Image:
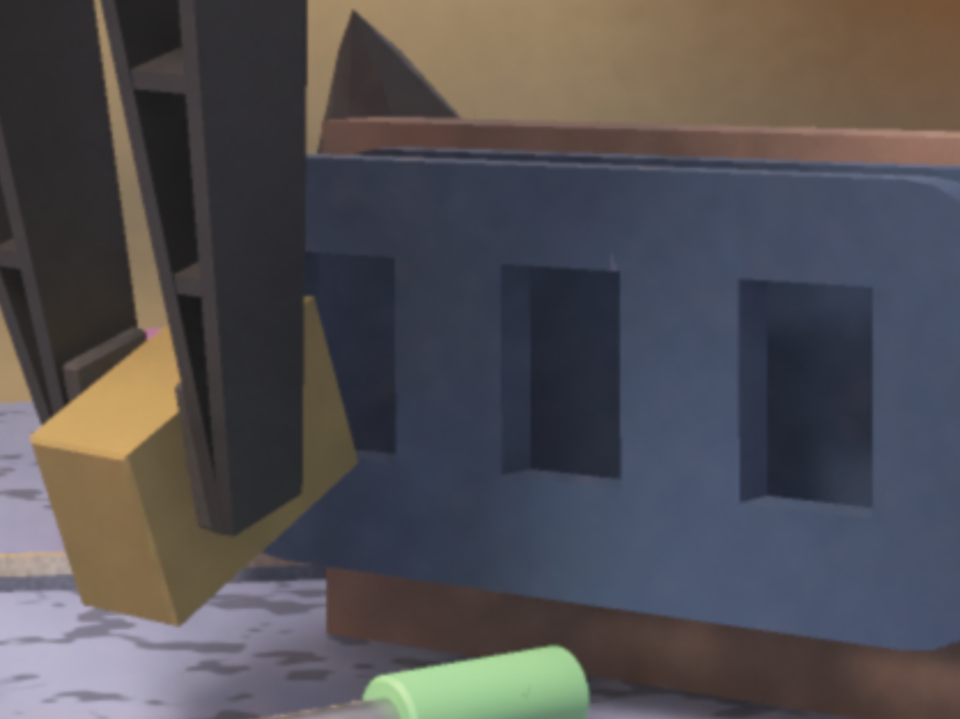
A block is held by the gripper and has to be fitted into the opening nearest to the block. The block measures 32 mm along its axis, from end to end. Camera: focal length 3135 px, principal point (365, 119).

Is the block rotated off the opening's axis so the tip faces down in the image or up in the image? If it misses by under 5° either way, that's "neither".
Up

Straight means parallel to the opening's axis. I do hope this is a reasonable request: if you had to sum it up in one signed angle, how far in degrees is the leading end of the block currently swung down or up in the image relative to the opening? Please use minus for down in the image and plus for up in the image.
+24°

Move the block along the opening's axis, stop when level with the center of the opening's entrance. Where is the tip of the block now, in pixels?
(370, 358)

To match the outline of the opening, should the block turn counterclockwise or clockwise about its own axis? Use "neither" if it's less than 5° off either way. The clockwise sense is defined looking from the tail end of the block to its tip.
neither

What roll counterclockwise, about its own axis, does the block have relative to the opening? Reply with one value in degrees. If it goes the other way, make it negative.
-3

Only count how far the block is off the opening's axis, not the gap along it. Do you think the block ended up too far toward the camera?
Yes

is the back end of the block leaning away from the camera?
yes

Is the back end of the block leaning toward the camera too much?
No

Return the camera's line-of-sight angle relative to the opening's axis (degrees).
40°

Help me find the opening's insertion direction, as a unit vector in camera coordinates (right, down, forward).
[0.63, -0.04, 0.77]

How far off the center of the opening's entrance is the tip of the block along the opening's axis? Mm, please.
13.7 mm

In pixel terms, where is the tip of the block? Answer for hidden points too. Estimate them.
(290, 371)

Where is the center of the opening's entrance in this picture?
(341, 355)

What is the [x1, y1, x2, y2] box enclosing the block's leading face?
[224, 285, 356, 456]
